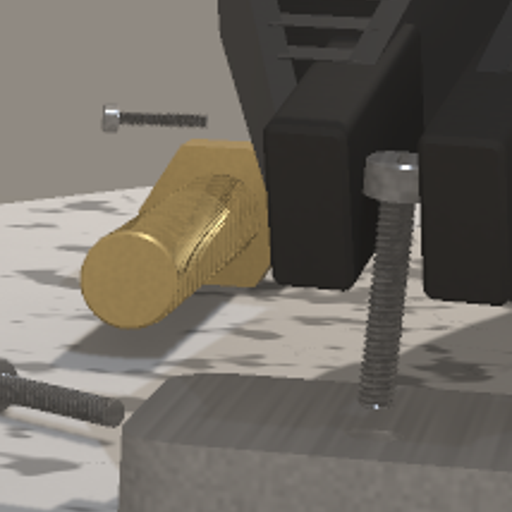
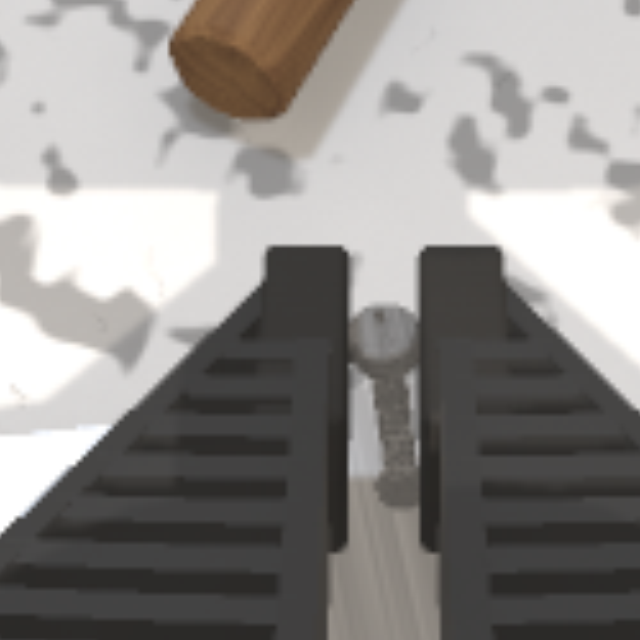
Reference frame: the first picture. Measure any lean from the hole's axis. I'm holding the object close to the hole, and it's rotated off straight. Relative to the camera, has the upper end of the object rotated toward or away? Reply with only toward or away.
toward

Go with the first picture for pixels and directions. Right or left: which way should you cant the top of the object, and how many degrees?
Left, 3 degrees

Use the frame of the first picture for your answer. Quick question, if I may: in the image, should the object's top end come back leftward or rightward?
It should come back 3° leftward.
